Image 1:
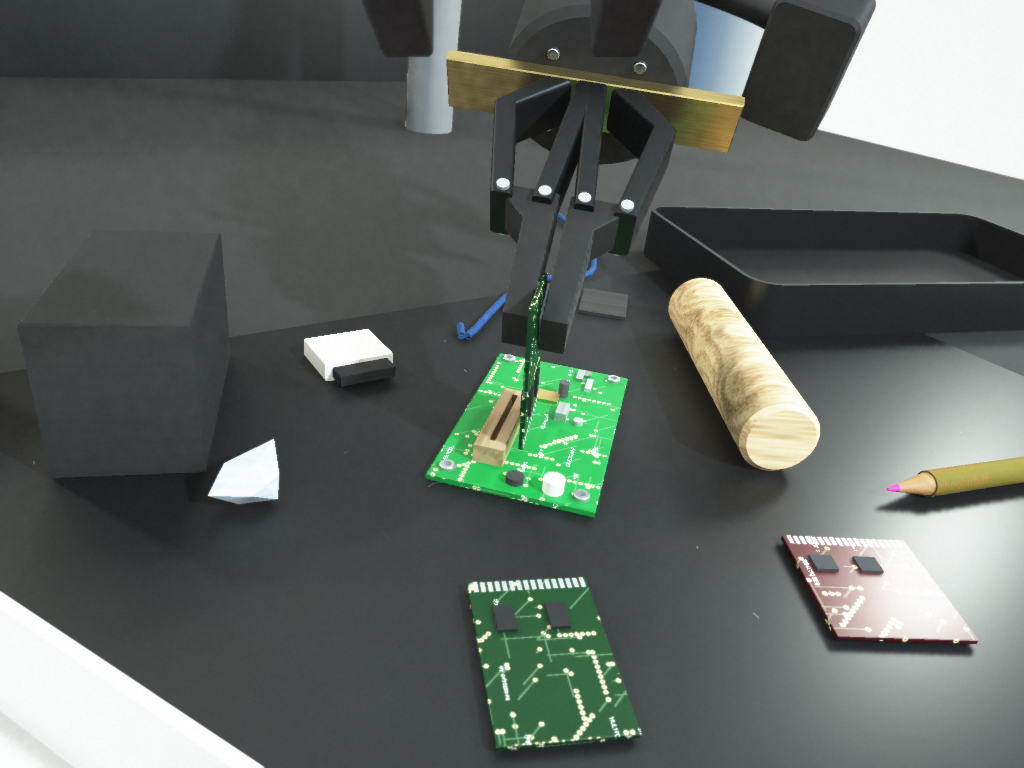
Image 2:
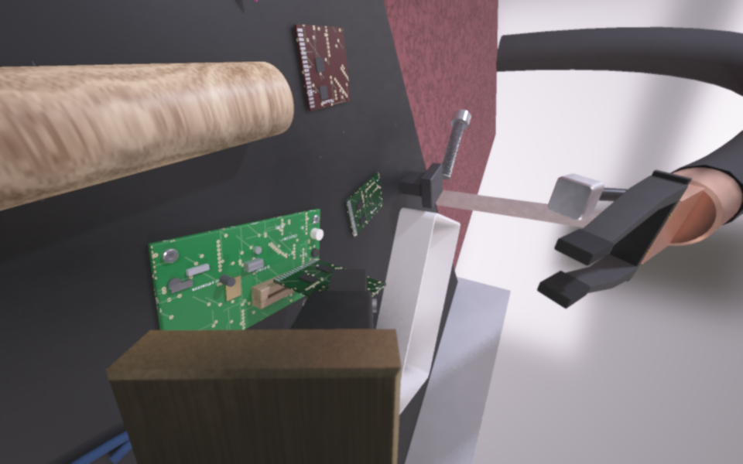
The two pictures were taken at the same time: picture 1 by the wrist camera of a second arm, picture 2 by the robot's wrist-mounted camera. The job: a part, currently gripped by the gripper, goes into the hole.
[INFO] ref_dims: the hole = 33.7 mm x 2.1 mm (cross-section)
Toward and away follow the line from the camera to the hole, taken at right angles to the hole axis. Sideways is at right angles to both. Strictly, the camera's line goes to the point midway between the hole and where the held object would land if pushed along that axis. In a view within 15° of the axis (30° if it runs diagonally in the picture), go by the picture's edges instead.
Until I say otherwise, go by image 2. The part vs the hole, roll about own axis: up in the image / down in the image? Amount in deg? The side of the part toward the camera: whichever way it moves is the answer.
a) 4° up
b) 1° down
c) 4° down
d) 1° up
c
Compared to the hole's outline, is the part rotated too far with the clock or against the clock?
against
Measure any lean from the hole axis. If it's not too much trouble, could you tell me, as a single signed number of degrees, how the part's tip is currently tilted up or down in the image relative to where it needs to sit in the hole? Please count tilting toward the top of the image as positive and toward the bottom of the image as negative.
+2°
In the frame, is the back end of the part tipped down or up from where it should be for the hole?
down
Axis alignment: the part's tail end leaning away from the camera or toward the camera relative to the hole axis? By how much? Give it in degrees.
1° away
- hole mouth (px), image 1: [504, 416]
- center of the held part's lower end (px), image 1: [527, 425]
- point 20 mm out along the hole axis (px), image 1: [509, 366]
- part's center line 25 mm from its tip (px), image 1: [533, 361]
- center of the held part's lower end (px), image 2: [295, 269]
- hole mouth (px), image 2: [291, 285]
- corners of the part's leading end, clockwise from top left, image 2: [272, 279], [314, 257], [314, 260], [272, 281]
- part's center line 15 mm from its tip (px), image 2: [315, 276]
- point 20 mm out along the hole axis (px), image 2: [318, 295]
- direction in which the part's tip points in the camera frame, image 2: [-0.87, -0.23, 0.44]
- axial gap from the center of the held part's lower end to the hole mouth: 0.3 mm
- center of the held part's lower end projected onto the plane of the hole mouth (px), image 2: [295, 268]
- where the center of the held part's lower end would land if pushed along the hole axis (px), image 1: [527, 426]
